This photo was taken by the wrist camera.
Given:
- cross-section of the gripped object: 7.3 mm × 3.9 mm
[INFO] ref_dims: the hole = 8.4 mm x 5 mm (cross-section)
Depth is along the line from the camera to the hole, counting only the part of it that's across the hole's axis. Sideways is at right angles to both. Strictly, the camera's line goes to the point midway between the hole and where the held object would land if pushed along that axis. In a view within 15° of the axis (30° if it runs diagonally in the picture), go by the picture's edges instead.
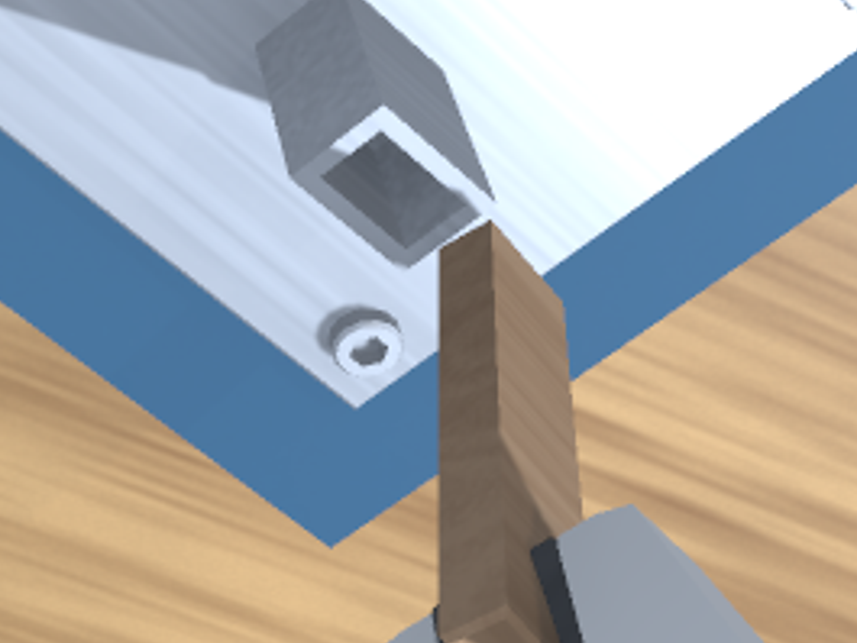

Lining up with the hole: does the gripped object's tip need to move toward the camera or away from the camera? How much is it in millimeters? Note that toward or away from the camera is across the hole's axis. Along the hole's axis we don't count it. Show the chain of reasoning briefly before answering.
Tip at (500, 271), hole at (393, 190)
Gap along the axis ≈ 2.2 mm
Pushed straight in, it lands at (491, 248)
Its miss has a component of 84.8 px away from the camera
Scale that way ≈ 12.3 px/mm
Offset = 84.8 / 12.3 = 6.9 mm
So: 6.9 mm toward

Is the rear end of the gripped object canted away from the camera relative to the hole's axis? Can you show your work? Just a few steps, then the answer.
Tip at (500, 271)
20 mm back along its center line: (511, 495)
If it were straight, that would be at (598, 524)
The difference has a component of 41.9 px toward the camera
At about 13.22 px/mm, that's 41.9 / 13.22 = 3.2 mm
Its rear end leans asin(3.2 / 20) = 9° that way, so its tip points away from the camera
So: No

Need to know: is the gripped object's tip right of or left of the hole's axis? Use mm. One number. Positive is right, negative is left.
4.5

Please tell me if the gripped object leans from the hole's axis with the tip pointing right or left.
Right

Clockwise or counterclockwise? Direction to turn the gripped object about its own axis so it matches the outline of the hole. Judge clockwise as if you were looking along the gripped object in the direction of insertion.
Counterclockwise

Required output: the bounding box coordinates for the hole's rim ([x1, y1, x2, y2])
[319, 130, 466, 249]

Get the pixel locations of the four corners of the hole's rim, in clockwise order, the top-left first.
(319, 177), (381, 130), (466, 204), (406, 249)

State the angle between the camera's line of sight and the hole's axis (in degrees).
41

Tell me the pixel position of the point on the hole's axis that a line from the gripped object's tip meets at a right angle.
(401, 213)
